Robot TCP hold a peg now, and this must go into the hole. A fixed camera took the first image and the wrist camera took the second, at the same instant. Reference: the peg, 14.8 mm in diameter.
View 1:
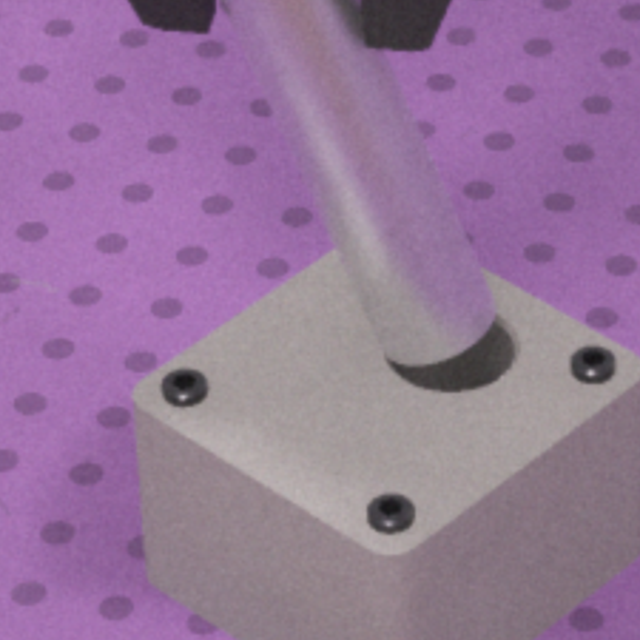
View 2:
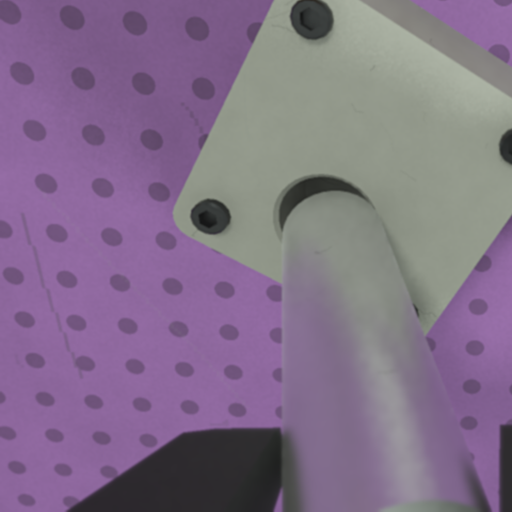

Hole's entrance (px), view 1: (451, 347)
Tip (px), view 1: (438, 324)
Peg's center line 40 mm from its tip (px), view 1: (320, 63)
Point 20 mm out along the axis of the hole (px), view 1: (449, 216)
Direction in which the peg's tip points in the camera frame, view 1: [0.32, 0.78, 0.53]
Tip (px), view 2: (333, 236)
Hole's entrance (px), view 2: (326, 223)
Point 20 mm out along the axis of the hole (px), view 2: (281, 290)
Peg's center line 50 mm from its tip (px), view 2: (382, 496)
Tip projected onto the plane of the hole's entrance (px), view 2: (338, 229)
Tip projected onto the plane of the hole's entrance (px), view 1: (438, 340)
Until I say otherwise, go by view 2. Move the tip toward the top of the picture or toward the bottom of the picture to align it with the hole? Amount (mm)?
Up, 1.0 mm
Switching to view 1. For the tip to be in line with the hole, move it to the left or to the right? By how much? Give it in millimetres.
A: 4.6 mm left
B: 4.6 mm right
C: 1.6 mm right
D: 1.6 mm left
C
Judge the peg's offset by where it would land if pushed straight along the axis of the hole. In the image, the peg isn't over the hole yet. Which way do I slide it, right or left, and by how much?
Right, 1.6 mm
